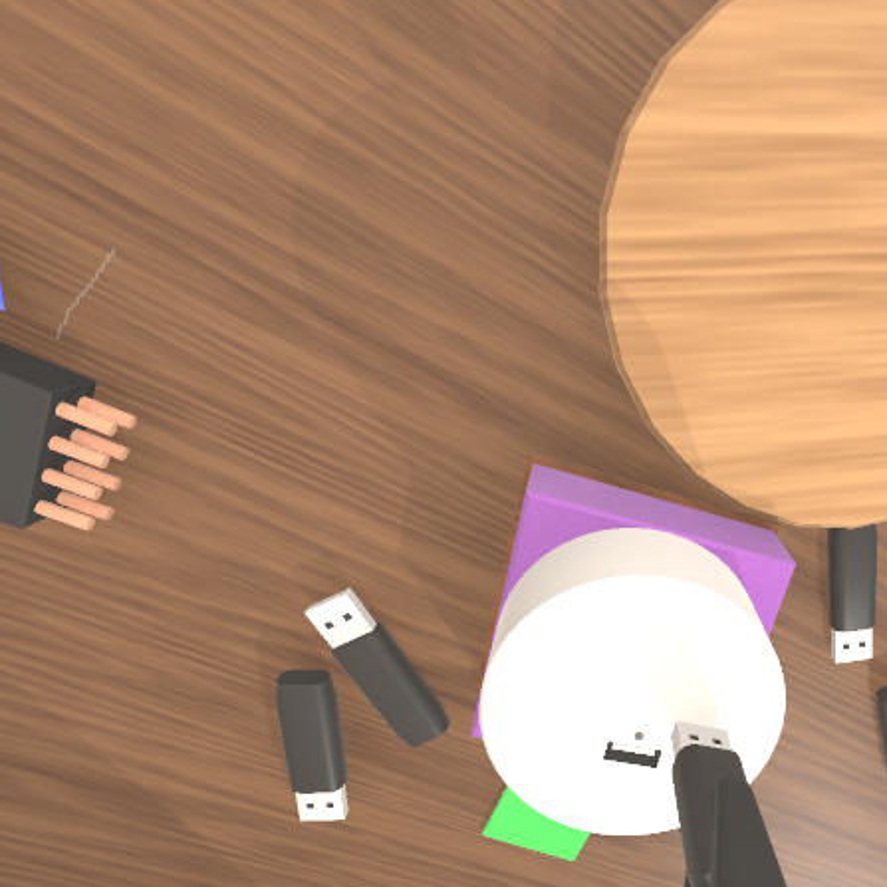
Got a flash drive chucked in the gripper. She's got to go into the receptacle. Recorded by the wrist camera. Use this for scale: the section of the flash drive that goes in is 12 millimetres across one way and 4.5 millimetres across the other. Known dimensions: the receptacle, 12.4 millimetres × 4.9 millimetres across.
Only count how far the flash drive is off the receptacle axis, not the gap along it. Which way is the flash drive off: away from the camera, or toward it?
toward
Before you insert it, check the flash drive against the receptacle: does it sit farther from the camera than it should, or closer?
Closer
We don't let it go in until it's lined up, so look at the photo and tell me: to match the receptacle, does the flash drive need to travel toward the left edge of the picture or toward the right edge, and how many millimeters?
Toward the left edge, 15.2 mm
